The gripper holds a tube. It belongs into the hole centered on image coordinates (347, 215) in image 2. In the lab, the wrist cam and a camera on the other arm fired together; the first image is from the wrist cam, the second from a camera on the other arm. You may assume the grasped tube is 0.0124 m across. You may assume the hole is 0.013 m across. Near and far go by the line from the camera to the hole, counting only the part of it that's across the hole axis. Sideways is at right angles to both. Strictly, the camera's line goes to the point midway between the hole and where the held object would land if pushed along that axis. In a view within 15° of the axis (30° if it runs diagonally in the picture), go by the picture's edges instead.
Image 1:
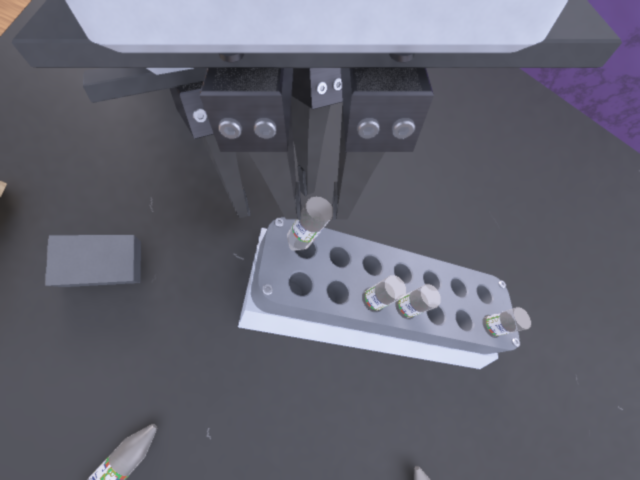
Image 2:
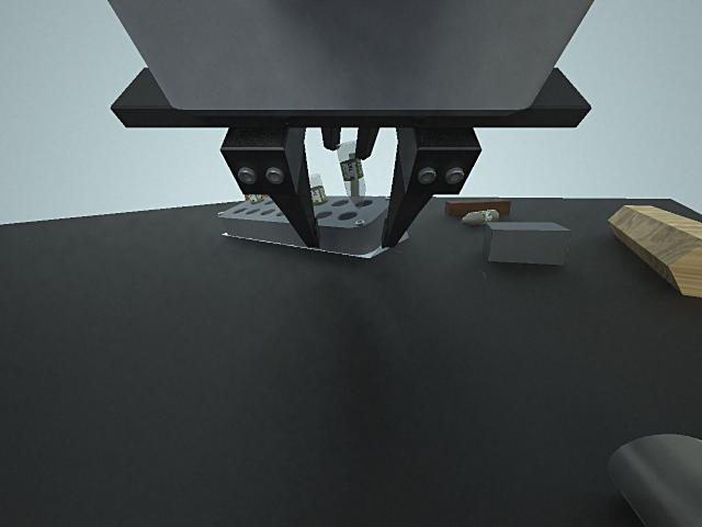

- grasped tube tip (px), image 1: (292, 247)
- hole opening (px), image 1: (305, 247)
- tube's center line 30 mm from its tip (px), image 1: (312, 219)
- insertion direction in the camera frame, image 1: [-0.37, 0.45, 0.82]
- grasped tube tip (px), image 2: (359, 208)
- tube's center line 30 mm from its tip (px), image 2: (349, 159)
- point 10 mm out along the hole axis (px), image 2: (343, 201)
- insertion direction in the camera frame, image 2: [0.21, 0.82, 0.53]
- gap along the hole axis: 3.6 mm
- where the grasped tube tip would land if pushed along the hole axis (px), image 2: (360, 213)
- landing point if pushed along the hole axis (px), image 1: (290, 250)
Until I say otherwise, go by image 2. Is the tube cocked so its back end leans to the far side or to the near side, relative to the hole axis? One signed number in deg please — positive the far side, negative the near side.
0.0
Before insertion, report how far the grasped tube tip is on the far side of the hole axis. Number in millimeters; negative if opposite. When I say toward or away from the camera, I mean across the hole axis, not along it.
-1.6
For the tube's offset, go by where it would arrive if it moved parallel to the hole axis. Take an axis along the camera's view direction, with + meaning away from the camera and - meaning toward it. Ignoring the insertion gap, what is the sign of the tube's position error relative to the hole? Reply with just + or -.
-
